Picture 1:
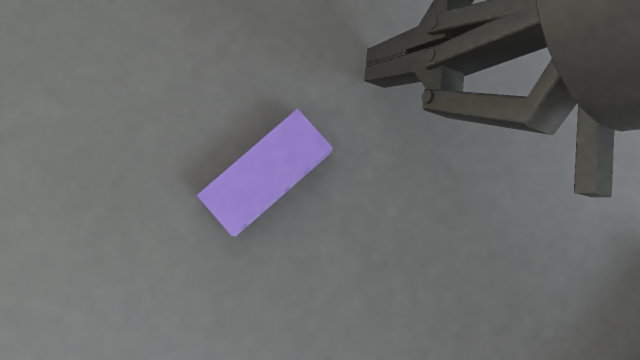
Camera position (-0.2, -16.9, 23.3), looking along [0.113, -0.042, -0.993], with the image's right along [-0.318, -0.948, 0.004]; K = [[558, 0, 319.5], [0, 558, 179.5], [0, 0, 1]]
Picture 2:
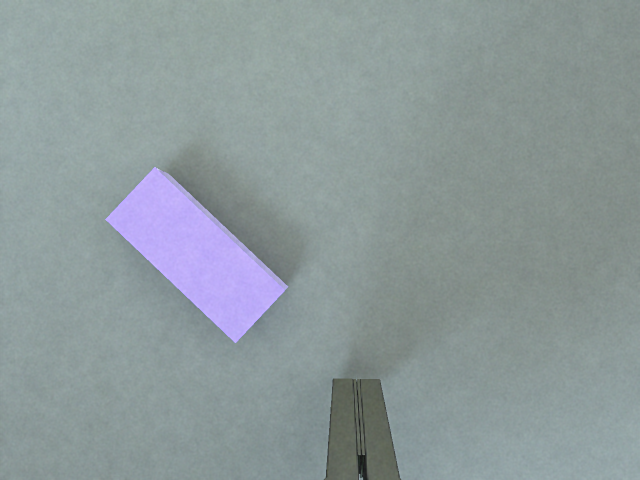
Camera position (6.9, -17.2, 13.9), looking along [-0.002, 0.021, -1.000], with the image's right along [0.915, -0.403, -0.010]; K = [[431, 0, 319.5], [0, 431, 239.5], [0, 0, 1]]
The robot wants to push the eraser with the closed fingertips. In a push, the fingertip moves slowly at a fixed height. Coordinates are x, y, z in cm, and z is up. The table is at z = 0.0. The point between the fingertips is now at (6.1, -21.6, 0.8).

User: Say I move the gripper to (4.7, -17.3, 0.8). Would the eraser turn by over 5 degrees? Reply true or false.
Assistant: true

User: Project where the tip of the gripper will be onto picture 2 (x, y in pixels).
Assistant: (259, 278)

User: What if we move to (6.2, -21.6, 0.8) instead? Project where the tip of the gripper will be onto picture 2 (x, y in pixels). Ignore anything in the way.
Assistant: (359, 389)

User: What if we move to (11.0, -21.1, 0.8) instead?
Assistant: (498, 308)
